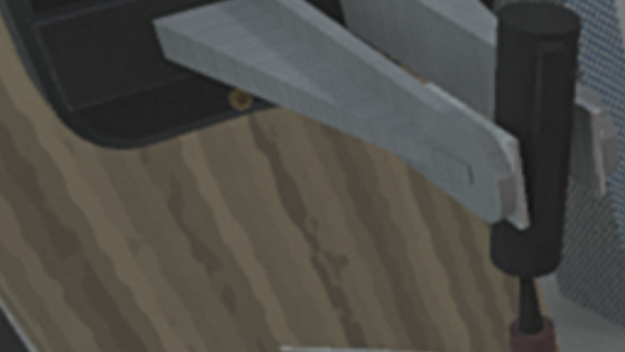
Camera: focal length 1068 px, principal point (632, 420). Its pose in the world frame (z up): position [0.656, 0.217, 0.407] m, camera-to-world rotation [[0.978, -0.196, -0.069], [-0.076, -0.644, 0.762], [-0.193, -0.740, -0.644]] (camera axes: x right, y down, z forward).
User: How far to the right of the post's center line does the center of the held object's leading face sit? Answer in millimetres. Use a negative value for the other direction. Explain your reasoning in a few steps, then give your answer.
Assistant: Leading end at (525, 259), post at (526, 280)
Gap along the axis ≈ 5.1 mm
Pushed straight on, it lands at (528, 284)
Its miss has a component of 1.5 px to the right
Scale that way ≈ 5.87 px/mm
Offset = 1.5 / 5.87 = 0.3 mm
=> 0.3
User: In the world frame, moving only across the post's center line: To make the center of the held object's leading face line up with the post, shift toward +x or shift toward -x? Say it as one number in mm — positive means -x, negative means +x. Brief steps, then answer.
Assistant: Move to the right ≈ -0.3 mm, along [0.98, 0.06, -0.17]
Move away from the viewer ≈ 1.3 mm, along [-0.05, 1.00, 0.03]
x: -0.3 × 0.98 + 1.3 × -0.05 = -0.4 mm
=> 0.4
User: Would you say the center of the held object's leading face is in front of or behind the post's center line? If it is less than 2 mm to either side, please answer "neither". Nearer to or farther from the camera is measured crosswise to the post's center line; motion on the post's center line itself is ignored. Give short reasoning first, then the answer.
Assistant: Leading end at (525, 259), post at (526, 280)
Gap along the axis ≈ 5.1 mm
Pushed straight on, it lands at (528, 284)
Its miss has a component of 4.4 px toward the viewer
Scale that way ≈ 3.28 px/mm
Offset = 4.4 / 3.28 = 1.3 mm
=> neither
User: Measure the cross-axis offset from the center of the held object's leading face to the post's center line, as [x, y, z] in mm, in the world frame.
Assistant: [-0.3, 1.3, 0.1]
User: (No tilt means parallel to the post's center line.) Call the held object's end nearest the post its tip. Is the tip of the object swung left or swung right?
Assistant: It's swung left.
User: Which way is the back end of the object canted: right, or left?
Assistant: It's canted right.
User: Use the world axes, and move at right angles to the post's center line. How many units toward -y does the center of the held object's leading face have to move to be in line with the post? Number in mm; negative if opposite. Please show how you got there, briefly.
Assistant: Move to the right ≈ -0.3 mm, along [0.98, 0.06, -0.17]
Move away from the viewer ≈ 1.3 mm, along [-0.05, 1.00, 0.03]
y: -0.3 × 0.06 + 1.3 × 1.0 = 1.3 mm
=> -1.3
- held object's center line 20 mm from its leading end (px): (531, 150)
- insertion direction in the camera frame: [0.02, 0.75, 0.66]
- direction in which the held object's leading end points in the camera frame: [-0.11, 0.75, 0.65]
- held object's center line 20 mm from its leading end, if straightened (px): (514, 149)
